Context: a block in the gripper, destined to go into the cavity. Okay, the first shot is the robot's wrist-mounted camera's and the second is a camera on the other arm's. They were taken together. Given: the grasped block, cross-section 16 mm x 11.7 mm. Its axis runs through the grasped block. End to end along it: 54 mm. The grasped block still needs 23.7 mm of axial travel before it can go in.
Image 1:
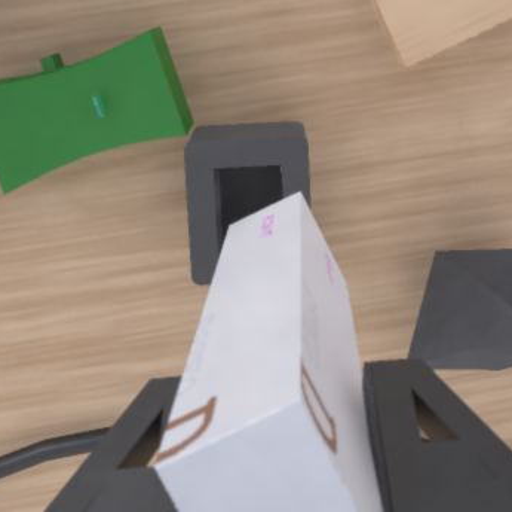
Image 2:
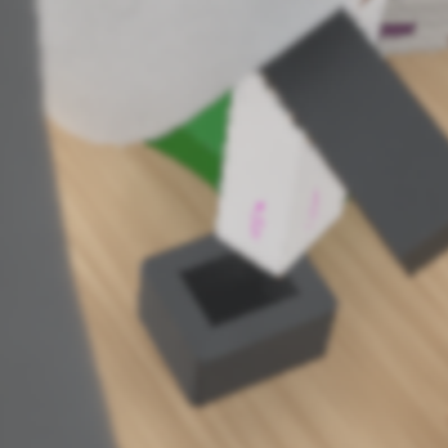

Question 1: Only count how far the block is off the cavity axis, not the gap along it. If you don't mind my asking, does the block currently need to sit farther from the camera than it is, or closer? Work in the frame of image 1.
farther
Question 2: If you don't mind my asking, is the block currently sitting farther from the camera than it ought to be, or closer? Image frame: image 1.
closer
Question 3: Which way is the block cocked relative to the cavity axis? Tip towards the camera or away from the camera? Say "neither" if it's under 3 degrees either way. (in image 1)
neither
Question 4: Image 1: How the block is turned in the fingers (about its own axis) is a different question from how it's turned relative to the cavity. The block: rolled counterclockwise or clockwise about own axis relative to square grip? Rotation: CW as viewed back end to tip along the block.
counterclockwise
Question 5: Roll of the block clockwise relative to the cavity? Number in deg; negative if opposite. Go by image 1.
-24
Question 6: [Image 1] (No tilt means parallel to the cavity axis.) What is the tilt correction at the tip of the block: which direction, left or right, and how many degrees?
Left, 2°
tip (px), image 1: [288, 255]
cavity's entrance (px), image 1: [249, 211]
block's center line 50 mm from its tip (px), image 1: [277, 492]
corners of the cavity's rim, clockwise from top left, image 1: [213, 168], [281, 164], [285, 253], [218, 257]
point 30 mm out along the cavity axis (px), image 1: [243, 279]
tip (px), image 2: [278, 224]
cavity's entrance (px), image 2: [238, 283]
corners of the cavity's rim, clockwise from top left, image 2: [177, 272], [264, 239], [301, 293], [212, 328]
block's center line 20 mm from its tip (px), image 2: [293, 136]
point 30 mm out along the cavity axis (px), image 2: [257, 170]
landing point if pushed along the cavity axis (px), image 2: [261, 311]
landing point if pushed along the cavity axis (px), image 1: [285, 205]
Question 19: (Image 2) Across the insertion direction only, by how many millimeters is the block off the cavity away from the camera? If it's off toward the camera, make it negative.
-5 mm
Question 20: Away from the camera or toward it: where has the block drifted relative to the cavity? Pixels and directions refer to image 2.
Toward it
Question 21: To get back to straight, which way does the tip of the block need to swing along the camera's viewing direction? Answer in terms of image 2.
Away from the camera
